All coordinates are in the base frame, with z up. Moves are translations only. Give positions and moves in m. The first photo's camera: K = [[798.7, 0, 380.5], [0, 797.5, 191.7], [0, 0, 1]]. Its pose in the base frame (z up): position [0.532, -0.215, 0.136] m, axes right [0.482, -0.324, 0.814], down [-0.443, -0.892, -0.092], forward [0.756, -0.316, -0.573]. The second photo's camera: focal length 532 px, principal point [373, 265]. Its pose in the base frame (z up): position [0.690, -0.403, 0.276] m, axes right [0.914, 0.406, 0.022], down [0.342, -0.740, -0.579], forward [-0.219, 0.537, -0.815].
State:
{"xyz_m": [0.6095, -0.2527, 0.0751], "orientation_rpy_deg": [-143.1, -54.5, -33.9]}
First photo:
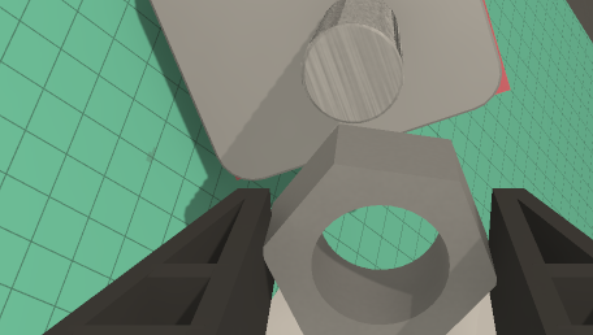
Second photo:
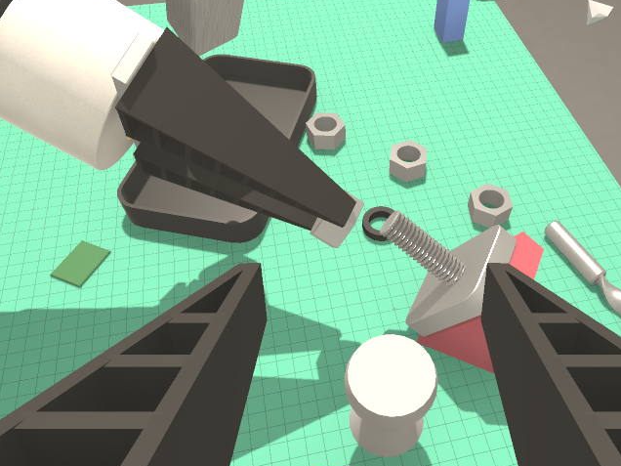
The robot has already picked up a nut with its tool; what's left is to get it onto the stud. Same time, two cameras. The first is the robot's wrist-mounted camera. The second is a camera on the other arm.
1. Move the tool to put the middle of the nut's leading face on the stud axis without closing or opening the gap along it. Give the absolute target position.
[0.6102, -0.2358, 0.0763]
